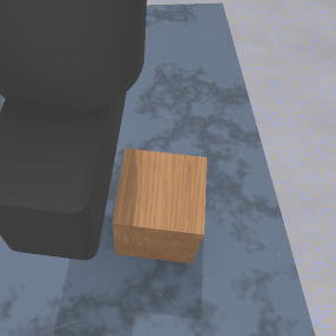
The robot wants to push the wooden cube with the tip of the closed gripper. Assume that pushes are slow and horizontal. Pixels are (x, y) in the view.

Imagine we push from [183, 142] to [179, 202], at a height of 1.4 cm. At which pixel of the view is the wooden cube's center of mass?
[159, 207]

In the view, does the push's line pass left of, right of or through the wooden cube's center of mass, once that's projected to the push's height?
Right of it

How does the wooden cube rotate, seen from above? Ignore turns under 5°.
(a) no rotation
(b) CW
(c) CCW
b
